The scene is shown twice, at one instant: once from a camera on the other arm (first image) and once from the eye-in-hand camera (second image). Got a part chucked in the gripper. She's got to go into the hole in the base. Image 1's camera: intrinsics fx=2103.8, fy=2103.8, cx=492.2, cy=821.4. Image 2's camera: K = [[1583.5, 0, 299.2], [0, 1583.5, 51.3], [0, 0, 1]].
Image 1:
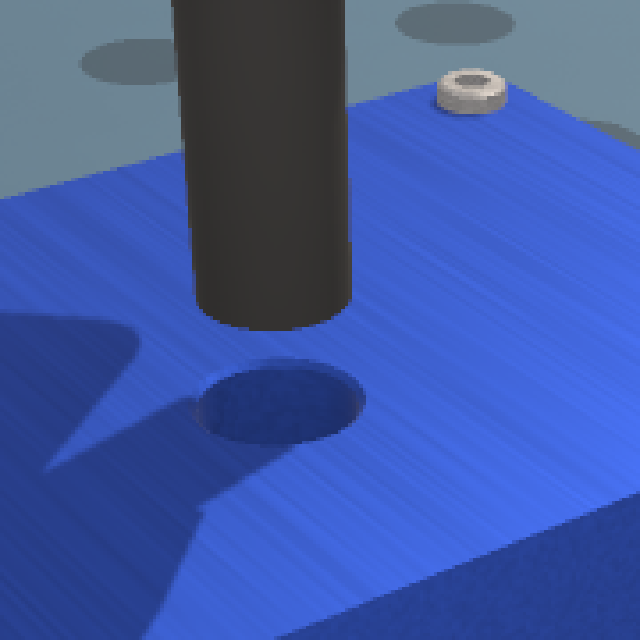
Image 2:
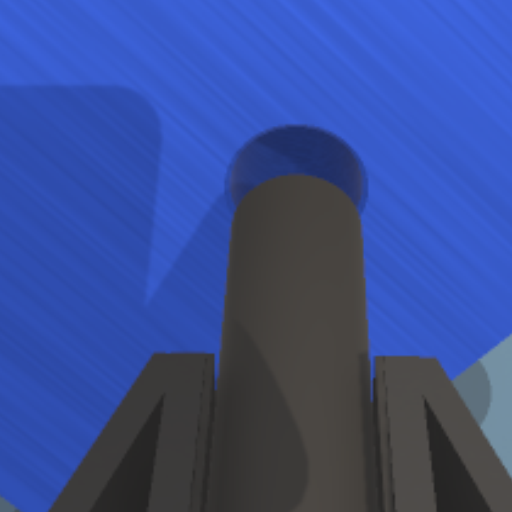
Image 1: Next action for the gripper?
It's lined up and straight, so guide it straight in.
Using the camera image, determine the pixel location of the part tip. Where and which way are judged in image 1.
(273, 293)
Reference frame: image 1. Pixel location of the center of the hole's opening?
(277, 400)
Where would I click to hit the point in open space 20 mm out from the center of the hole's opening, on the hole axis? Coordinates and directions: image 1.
(262, 129)
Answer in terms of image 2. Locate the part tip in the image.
(296, 232)
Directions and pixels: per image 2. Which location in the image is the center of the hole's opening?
(296, 188)
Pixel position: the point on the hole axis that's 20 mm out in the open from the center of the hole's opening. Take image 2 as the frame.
(294, 315)
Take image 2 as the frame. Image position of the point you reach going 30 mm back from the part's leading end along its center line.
(293, 465)
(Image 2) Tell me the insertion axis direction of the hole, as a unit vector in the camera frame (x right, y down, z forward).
[0.01, -0.41, 0.91]
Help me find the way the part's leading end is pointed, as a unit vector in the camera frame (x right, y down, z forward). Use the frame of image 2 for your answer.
[0.01, -0.41, 0.91]
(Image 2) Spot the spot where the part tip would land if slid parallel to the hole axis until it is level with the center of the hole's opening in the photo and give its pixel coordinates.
(297, 185)
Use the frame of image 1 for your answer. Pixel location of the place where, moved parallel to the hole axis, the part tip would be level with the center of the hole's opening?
(279, 397)
